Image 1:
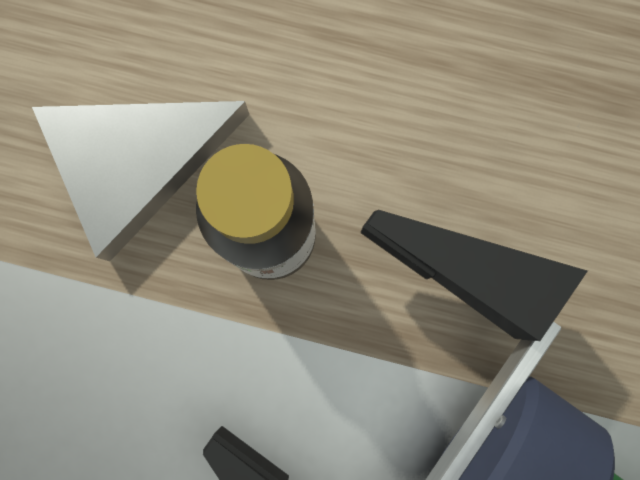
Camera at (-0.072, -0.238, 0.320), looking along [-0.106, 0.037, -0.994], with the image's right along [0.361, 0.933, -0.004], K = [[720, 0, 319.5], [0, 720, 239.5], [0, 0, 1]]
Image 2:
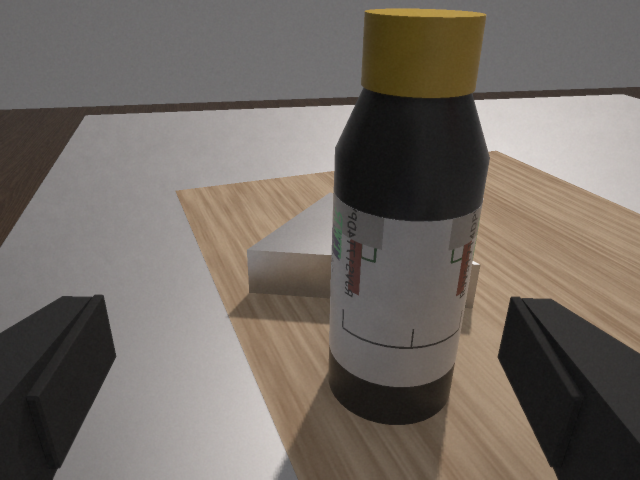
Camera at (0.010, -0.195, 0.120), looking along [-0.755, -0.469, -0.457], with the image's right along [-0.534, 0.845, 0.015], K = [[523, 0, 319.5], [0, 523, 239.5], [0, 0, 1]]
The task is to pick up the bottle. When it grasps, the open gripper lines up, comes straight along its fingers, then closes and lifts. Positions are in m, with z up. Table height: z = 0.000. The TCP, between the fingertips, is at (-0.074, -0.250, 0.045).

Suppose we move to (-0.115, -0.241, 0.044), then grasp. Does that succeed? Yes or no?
Yes

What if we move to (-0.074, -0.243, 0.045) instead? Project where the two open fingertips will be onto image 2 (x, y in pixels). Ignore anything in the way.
(132, 336) and (535, 337)

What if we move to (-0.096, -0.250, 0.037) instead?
(184, 311) and (519, 312)
